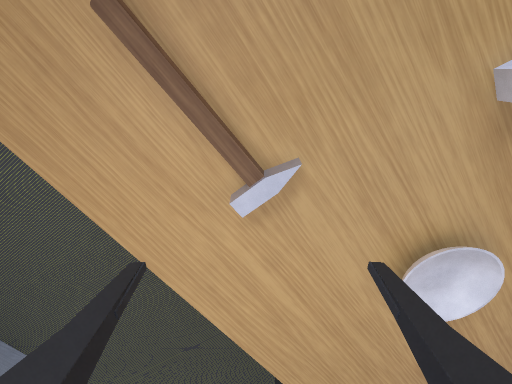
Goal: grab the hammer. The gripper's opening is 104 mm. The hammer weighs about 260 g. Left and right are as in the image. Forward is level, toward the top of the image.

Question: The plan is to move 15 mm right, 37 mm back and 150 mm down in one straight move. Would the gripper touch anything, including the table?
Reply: No

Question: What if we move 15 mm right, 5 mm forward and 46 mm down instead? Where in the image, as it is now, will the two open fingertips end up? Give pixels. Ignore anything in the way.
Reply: [197, 208] and [364, 208]

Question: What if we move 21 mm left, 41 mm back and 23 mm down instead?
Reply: [139, 290] and [307, 290]
